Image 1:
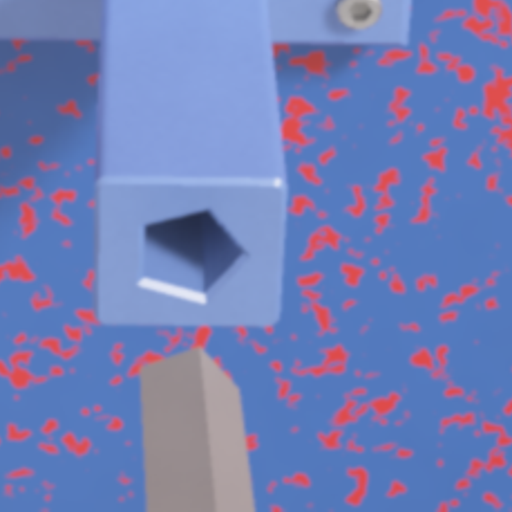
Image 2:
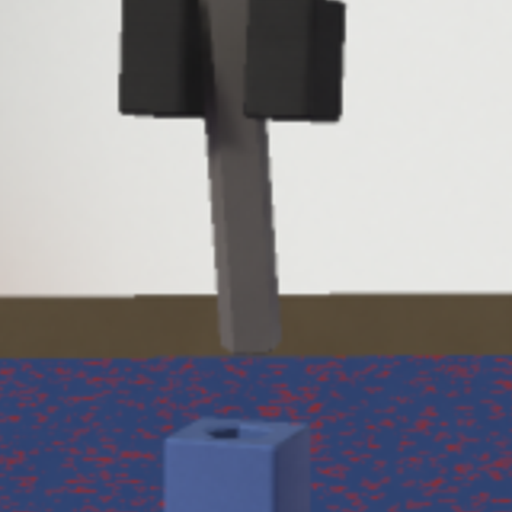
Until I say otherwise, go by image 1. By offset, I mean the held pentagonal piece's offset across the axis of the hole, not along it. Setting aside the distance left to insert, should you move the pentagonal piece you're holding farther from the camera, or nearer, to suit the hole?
Nearer
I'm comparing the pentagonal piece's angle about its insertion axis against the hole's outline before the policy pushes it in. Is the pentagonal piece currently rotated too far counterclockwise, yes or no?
Yes.
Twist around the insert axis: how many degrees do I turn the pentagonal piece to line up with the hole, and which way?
4°, clockwise
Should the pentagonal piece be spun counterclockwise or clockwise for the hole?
Clockwise
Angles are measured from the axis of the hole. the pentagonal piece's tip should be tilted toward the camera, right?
yes
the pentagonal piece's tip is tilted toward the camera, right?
no
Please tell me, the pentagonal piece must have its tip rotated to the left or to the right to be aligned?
To the right.
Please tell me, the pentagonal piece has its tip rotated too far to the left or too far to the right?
Too far to the left.
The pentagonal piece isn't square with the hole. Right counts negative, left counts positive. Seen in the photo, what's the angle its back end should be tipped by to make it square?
2°
